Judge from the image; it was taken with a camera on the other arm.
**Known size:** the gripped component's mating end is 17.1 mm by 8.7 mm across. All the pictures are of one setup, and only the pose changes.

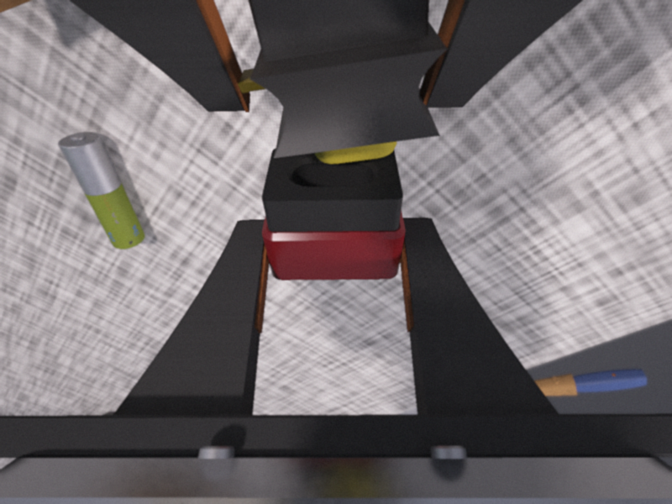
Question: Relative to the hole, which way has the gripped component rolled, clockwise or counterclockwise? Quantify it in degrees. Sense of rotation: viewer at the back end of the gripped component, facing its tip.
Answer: counterclockwise, 1°
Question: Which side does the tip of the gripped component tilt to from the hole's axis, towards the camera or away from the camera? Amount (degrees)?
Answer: 0°
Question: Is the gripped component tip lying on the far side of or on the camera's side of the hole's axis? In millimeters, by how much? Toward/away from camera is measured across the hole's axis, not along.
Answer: far side, 2.8 mm
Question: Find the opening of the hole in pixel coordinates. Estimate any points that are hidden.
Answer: (332,171)
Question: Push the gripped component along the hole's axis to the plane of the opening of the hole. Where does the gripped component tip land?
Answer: (355,163)

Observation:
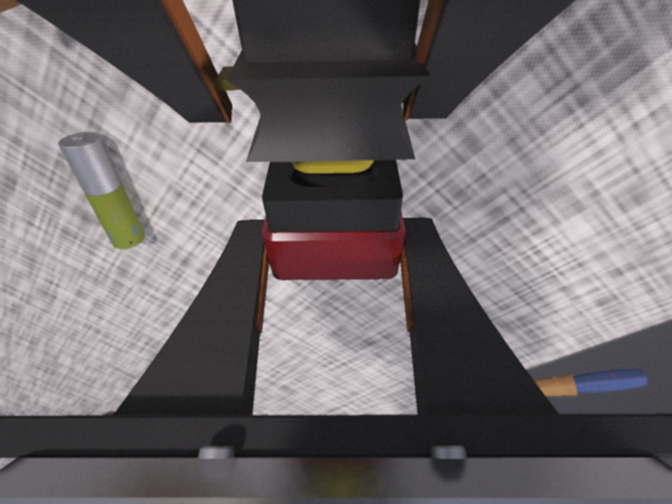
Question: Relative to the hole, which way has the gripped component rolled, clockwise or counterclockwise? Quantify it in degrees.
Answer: 0°
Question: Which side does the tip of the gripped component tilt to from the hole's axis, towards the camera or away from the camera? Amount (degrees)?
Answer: 0°
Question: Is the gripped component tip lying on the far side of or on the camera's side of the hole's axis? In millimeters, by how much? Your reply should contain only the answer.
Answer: 0.0 mm
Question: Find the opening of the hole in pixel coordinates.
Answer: (332,171)
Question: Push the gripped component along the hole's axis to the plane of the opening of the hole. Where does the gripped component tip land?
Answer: (332,171)

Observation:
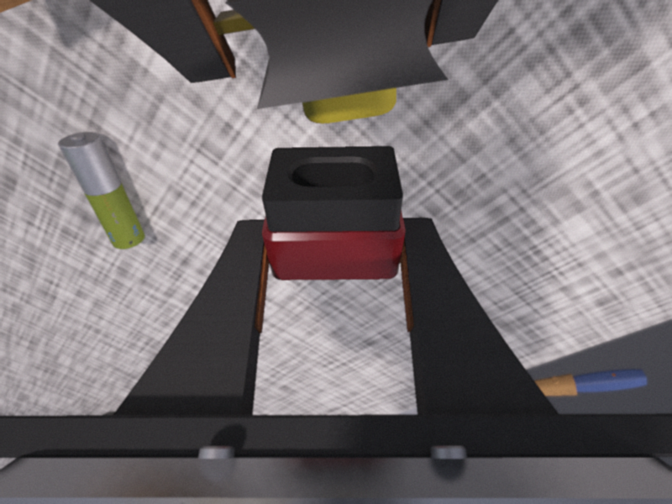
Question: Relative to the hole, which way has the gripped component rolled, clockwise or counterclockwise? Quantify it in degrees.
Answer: counterclockwise, 3°
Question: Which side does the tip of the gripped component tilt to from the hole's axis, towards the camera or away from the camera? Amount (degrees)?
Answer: towards, 1°
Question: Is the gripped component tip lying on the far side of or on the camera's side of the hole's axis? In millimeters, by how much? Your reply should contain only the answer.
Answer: far side, 0.9 mm
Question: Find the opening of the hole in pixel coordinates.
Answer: (332,171)
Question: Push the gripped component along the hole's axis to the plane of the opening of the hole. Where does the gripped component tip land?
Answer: (349,168)

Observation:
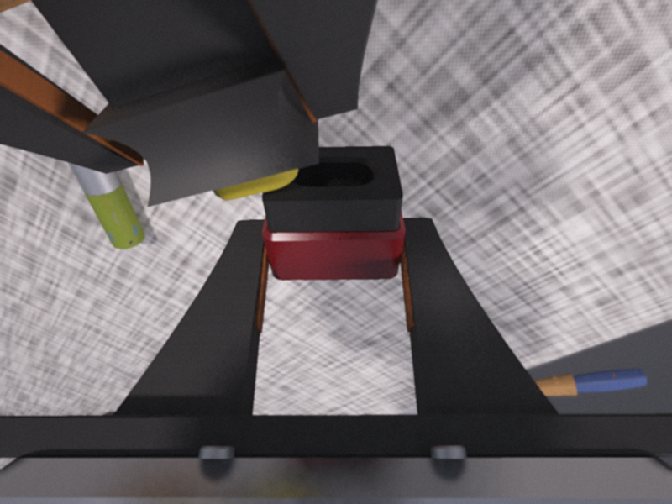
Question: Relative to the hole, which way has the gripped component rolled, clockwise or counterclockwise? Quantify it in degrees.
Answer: counterclockwise, 2°
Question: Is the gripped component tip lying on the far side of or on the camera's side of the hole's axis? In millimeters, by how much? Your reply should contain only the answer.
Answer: camera's side, 5.3 mm
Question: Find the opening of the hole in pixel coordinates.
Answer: (332,171)
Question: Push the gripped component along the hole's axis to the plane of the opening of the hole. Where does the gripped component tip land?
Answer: (260,194)
